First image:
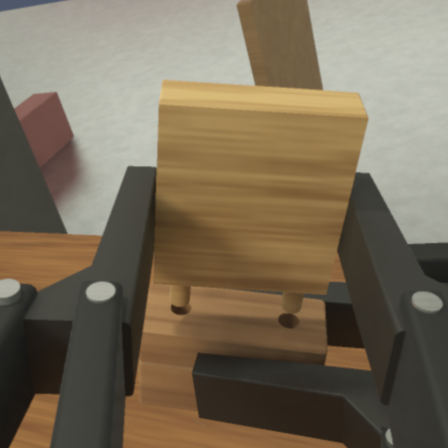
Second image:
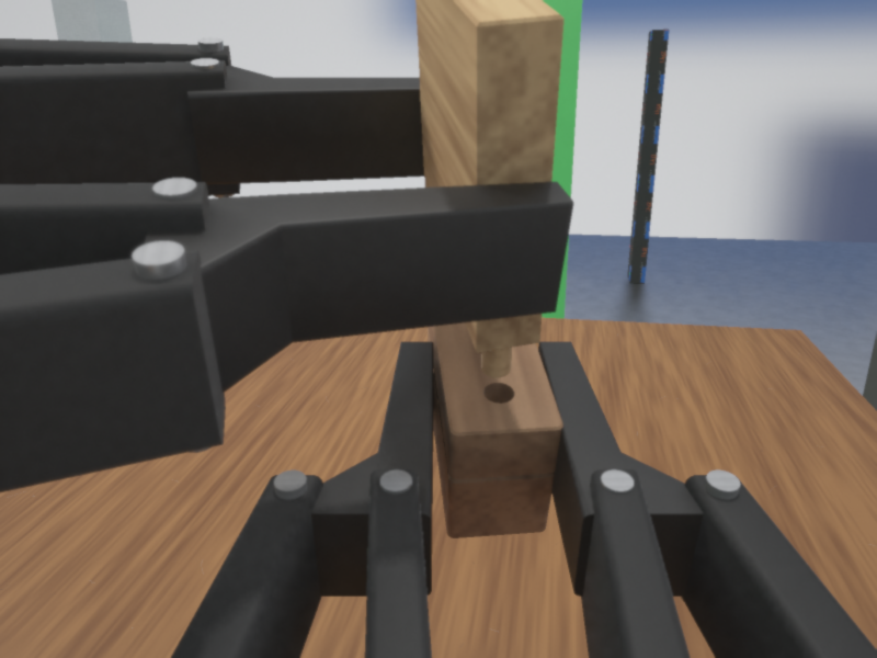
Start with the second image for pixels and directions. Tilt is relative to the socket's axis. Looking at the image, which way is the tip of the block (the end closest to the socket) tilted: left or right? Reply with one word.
right
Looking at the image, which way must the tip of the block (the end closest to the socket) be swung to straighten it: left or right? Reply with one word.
left
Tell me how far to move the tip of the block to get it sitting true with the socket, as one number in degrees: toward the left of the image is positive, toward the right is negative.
3°
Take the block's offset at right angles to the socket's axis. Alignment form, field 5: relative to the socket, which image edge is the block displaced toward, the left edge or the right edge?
Left edge
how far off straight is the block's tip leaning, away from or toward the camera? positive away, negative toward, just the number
+2°
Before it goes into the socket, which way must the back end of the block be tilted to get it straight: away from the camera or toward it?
The back end must be tilted 2° away from the camera.
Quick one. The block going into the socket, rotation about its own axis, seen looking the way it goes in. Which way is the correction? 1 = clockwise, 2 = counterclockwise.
1
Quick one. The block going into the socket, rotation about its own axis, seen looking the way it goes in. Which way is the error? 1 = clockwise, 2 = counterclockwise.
2
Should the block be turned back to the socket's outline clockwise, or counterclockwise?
clockwise
